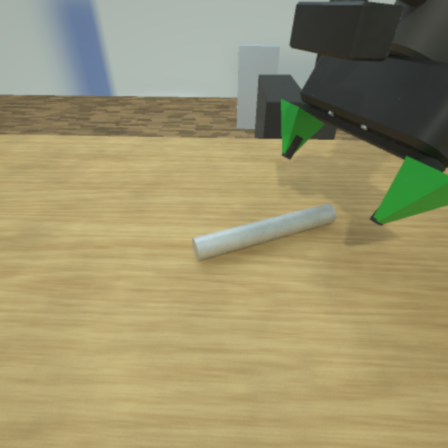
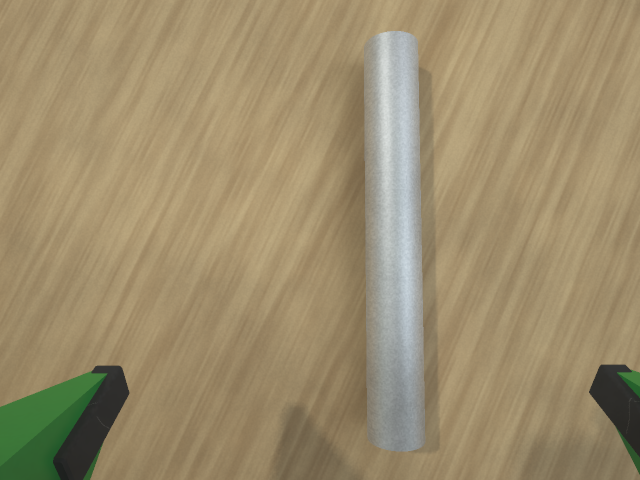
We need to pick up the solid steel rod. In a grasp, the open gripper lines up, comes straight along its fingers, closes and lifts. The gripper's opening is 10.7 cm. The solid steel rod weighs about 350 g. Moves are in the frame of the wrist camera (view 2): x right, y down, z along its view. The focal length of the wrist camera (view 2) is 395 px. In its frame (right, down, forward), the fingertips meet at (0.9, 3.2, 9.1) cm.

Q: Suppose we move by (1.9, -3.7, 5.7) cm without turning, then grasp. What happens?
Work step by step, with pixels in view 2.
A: Open fingertips: (253, 227) and (537, 227)
Their height above the table: 0.5 cm
Way in: clear.
The fingers overlap it by 1.9 cm from their tips.
Width at the pads: 1.9 cm
Once gripped, the pads press on it head-on.
Weight: about 350 g
Center of mass: (393, 236)
The pads can hold that.
Answer: It's held firmly, and lifts cleanly.

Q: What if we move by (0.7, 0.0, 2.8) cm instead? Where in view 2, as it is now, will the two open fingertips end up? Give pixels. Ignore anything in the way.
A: (197, 345) and (551, 345)
